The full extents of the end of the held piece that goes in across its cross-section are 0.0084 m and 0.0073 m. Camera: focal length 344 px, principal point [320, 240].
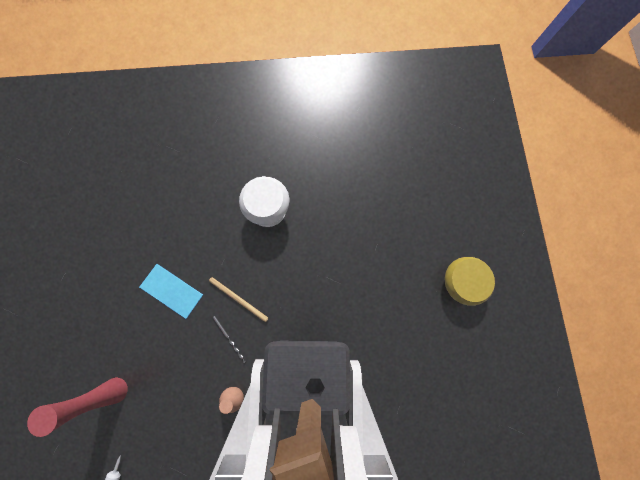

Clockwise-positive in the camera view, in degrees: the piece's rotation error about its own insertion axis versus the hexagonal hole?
-19°
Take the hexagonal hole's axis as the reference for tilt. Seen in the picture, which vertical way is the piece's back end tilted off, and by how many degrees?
Down, 6°
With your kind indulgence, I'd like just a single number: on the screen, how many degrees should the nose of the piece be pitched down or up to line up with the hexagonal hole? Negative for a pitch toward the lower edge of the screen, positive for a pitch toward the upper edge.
-6°
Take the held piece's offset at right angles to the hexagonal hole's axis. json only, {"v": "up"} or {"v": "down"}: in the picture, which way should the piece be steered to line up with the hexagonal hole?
{"v": "up"}
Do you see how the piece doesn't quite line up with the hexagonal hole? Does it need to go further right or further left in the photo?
It needs to go further right.
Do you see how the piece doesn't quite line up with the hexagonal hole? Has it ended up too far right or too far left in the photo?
It's ended up too far left.
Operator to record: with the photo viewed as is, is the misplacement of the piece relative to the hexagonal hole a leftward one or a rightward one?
Leftward
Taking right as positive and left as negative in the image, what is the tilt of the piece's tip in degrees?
2°
